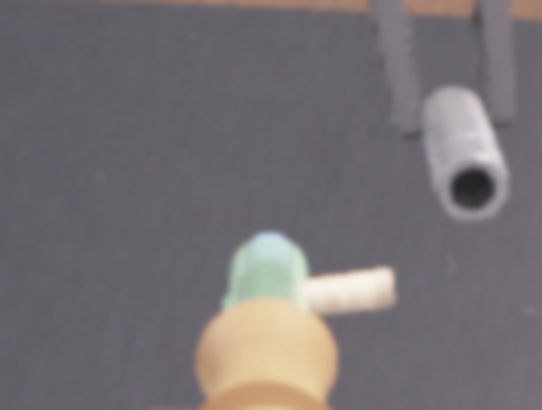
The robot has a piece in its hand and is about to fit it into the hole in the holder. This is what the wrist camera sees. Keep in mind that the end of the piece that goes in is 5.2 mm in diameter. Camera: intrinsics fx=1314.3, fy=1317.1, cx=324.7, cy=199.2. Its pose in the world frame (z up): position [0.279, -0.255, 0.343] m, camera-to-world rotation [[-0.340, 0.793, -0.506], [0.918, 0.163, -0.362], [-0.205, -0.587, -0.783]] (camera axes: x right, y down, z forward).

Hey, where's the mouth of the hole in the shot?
(472, 189)
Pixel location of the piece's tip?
(269, 254)
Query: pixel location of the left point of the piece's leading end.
(247, 256)
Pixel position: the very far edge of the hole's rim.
(474, 211)
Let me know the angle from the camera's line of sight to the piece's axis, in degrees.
21°
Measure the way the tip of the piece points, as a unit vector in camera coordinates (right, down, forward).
[-0.03, -0.32, 0.95]
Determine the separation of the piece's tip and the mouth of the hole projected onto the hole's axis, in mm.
0.3 mm
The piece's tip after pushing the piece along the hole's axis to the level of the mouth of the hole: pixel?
(269, 253)
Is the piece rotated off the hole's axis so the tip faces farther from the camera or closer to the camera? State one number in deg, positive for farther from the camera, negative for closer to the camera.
2
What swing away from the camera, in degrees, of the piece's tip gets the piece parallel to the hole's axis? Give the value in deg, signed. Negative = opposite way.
-2
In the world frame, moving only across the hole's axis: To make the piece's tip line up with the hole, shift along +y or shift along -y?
+y
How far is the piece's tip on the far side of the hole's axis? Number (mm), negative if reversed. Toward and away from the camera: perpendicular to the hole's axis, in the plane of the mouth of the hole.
6.0
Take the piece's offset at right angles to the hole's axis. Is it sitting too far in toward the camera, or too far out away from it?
Too far out away from it
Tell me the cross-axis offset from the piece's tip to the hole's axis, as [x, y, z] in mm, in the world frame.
[-12.4, 21.5, 1.9]
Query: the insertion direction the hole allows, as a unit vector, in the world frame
[-0.76, -0.39, -0.52]
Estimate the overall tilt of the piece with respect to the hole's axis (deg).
3°
